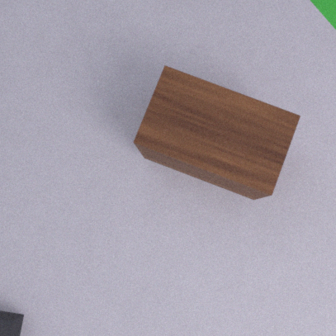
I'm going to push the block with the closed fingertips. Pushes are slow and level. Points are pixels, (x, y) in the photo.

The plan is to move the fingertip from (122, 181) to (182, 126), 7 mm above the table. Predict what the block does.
It slides, and turns clockwise by about 35° (seen from above).
